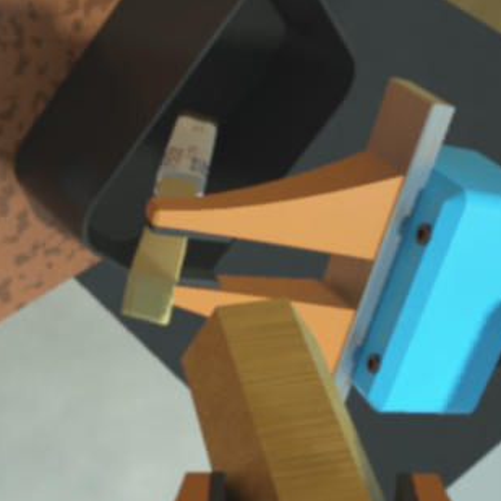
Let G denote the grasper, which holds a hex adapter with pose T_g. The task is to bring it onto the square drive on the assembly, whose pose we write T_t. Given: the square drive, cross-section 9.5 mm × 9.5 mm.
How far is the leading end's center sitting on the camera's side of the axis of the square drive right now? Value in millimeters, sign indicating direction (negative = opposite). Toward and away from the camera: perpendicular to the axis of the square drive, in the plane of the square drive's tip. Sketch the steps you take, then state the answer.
Leading end at (249, 348), square drive at (147, 301)
Gap along the axis ≈ 30.4 mm
Pushed straight on, it lands at (252, 279)
Its miss has a component of 40.5 px nearer to the camera
Scale that way ≈ 4.81 px/mm
Offset = 40.5 / 4.81 = 8.4 mm
So: 8.4
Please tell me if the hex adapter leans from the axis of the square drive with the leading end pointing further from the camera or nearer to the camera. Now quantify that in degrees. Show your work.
Leading end at (249, 348)
30 mm back along its center line: (297, 485)
If it were straight, that would be at (245, 443)
The difference has a component of 40.3 px further from the camera
At about 5.99 px/mm, that's 40.3 / 5.99 = 6.7 mm
Its rear end leans asin(6.7 / 30) = 13° that way, so its leading end points nearer to the camera
So: 13 degrees nearer
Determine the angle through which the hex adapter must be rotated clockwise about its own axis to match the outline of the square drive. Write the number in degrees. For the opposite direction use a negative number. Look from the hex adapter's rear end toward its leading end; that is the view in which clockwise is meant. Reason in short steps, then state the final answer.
Across its leading end, its midline runs from (185, 357) to (312, 339)
Matched to the square drive, that would run from (187, 343) to (309, 352)
So it's rolled about 15° anticlockwise
So: 15
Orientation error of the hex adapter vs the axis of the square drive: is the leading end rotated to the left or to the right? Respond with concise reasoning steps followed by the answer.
Leading end at (249, 348)
30 mm back along its center line: (297, 485)
If it were straight, that would be at (245, 443)
The difference has a component of 61.4 px to the right
At about 7.05 px/mm, that's 61.4 / 7.05 = 8.7 mm
Its rear end leans asin(8.7 / 30) = 17° that way, so its leading end points to the left
So: left
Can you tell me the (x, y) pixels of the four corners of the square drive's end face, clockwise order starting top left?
(132, 278), (171, 288), (162, 324), (124, 314)
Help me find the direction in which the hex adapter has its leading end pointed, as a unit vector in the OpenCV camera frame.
[-0.22, -0.75, 0.63]
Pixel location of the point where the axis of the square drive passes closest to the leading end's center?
(127, 372)
